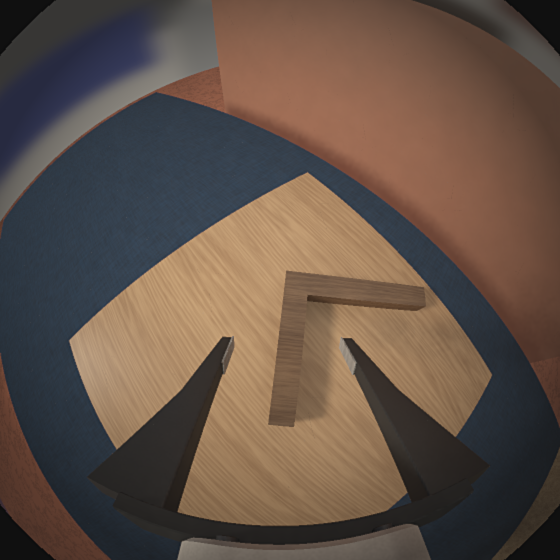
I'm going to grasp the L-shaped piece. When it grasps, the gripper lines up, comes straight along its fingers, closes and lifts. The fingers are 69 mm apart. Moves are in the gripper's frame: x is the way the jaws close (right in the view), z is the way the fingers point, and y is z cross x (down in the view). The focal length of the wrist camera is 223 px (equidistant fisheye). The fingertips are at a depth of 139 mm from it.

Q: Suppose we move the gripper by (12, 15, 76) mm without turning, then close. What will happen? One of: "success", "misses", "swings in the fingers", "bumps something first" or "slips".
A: success

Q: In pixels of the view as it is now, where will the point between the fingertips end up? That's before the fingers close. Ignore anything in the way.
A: (296, 319)
